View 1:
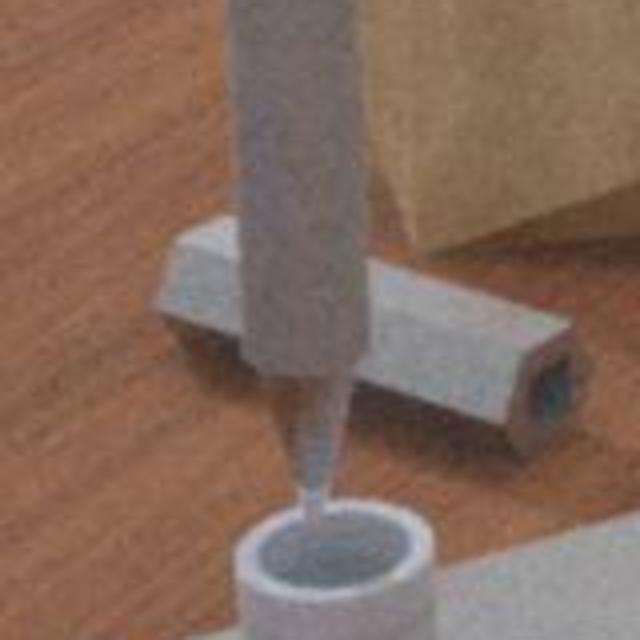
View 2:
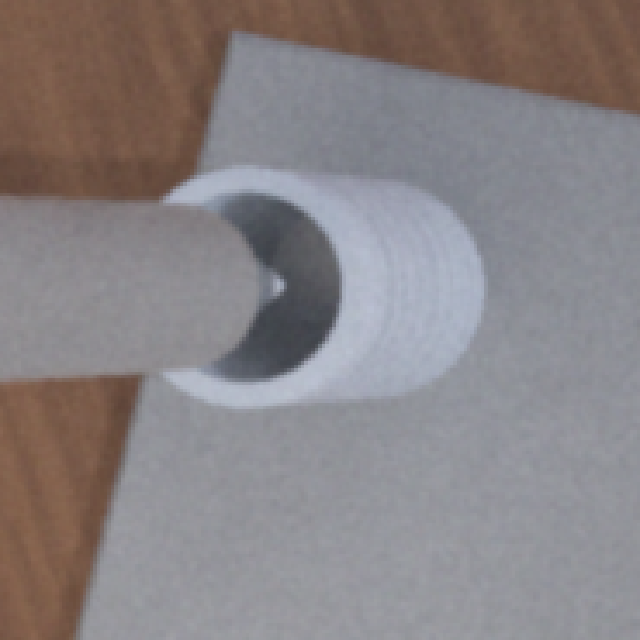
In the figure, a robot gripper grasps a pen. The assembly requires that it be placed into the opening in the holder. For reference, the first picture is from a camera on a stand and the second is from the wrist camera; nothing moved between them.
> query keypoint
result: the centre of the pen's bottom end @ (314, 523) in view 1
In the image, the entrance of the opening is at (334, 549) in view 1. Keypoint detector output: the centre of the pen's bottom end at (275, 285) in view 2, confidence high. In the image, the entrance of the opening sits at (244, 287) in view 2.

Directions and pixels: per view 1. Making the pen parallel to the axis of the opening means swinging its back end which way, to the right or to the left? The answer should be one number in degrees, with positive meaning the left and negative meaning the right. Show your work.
Leading end at (314, 523)
30 mm back along its center line: (300, 196)
If it were straight, that would be at (290, 193)
The difference has a component of 10.4 px to the right
At about 12.66 px/mm, that's 10.4 / 12.66 = 0.8 mm
Its back end leans asin(0.8 / 30) = 2° that way, so its leading end points to the left
=> +2
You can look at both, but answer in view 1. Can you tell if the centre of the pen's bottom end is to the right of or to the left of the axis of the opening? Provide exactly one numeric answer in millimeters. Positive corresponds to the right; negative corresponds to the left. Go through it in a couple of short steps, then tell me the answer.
Leading end at (314, 523), opening at (334, 549)
Gap along the axis ≈ 1.5 mm
Pushed straight in, it lands at (315, 538)
Its miss has a component of 18.2 px to the left
Scale that way ≈ 12.25 px/mm
Offset = 18.2 / 12.25 = 1.5 mm
=> -1.5
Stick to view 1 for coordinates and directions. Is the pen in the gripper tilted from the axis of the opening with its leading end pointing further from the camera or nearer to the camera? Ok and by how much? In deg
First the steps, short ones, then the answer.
If it were straight, the pen would be seen about 61° from end-on
It's seen about 59° from end-on
Its back end leans 61 - 59 = 2° nearer to the camera, so its leading end points further from the camera
=> 2° further
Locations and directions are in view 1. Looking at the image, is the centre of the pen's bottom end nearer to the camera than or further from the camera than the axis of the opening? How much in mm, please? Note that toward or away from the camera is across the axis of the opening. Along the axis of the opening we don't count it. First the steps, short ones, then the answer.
View 1: leading end at (314, 523), opening at (334, 549)
View 2: leading end at (275, 285), opening at (244, 287)
Let g be the gap along the axis, d the offset away from view 1's camera, and s the offset to the right in view 1
s ≈ -1.5 mm
In view 1 it looks 2.3 mm out along the axis: 0.87 g + 0.49 d = 2.3
In view 2 it looks -1.9 mm out along the axis: 0.32 g - 0.8 d + 0.51 s = -1.9
Solving: g = 1.5 mm, d = 2.0 mm
=> 2.0 mm further
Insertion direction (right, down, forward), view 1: [0.01, 0.95, 0.31]
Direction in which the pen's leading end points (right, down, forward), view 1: [-0.03, 0.94, 0.34]
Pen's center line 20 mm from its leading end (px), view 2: (153, 287)
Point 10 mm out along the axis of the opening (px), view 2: (190, 287)
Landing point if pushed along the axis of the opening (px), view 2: (283, 285)
